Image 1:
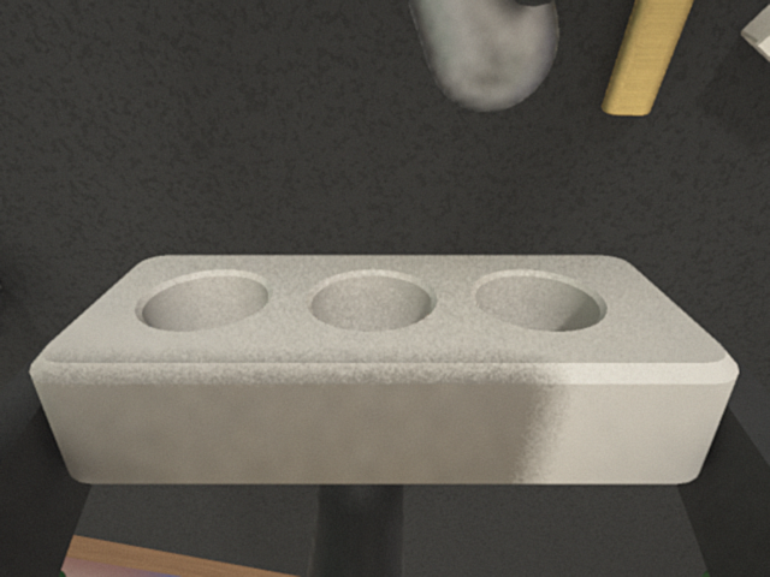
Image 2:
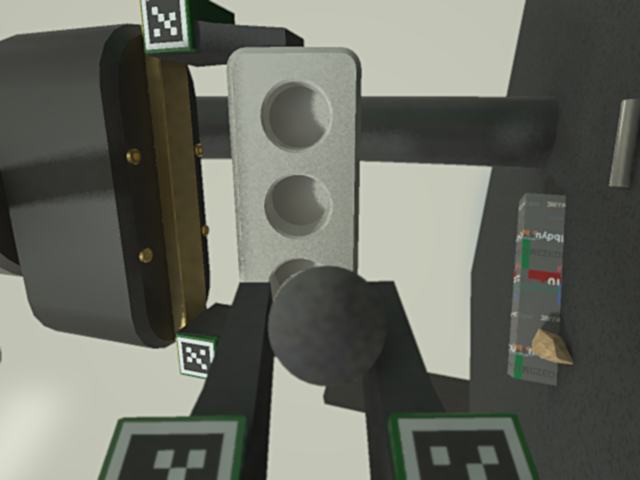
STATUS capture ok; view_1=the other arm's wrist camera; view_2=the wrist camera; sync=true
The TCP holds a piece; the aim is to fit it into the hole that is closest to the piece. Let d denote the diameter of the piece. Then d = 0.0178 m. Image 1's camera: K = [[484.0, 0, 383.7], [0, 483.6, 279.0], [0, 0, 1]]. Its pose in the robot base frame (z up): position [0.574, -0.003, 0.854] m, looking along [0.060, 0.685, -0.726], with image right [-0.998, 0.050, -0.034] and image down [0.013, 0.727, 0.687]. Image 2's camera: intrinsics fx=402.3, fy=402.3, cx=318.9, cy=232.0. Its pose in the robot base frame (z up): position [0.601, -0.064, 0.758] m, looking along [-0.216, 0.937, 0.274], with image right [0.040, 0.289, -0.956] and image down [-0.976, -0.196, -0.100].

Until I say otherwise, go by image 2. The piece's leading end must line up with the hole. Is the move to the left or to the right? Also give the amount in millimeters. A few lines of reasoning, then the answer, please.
Tip at (309, 305), hole at (300, 287)
Gap along the axis ≈ 29.0 mm
Pushed straight in, it lands at (310, 266)
Its miss has a component of 9.5 px to the right
Scale that way ≈ 3.08 px/mm
Offset = 9.5 / 3.08 = 3.1 mm
So: left, 3.1 mm
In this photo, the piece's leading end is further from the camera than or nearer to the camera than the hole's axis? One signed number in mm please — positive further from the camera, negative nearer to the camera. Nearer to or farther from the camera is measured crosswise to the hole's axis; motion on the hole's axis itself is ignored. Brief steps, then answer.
Image 2: tip at (309, 305), hole at (300, 287)
Image 1: tip at (507, 106), hole at (536, 296)
Let g be the gap along the axis, d the offset away from image 2's camera, and s the offset to the right in image 2
s ≈ 3.1 mm
In image 2 it looks 4.2 mm out along the axis: 0.38 g + 0.92 d - 0.03 s = 4.2
In image 1 it looks 26.4 mm out along the axis: 0.89 g + 0.12 d + 0.43 s = 26.4
Solving: g = 29.2 mm, d = -7.4 mm
So: -7.4
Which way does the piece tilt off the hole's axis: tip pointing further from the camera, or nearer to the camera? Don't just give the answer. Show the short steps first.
Tip at (309, 305)
30 mm back along its center line: (320, 317)
If it were straight, that would be at (307, 376)
The difference has a component of 54.0 px nearer to the camera
At about 4.98 px/mm, that's 54.0 / 4.98 = 10.8 mm
Its rear end leans asin(10.8 / 30) = 21° that way, so its tip points further from the camera
So: further
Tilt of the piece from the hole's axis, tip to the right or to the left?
left
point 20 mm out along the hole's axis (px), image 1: (555, 175)
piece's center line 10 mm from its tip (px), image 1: (487, 34)
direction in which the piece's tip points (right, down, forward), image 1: [0.36, 0.87, 0.33]
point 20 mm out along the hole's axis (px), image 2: (297, 315)
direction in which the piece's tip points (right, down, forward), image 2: [-0.09, 0.11, 0.99]
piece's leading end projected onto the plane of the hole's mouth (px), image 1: (488, 286)
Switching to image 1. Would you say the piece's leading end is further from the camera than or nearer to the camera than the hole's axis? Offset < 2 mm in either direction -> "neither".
neither
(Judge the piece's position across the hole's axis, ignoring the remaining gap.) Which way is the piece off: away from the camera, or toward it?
away
